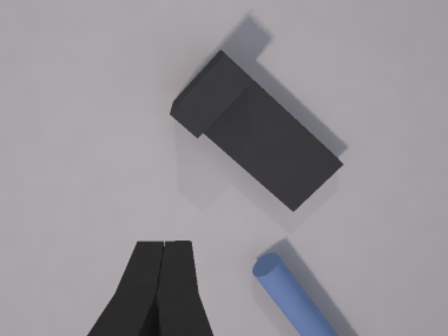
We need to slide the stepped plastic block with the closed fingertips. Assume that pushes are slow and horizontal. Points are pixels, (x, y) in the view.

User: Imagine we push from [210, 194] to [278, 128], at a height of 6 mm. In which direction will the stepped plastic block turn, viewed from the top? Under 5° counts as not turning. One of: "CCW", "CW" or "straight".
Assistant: CCW
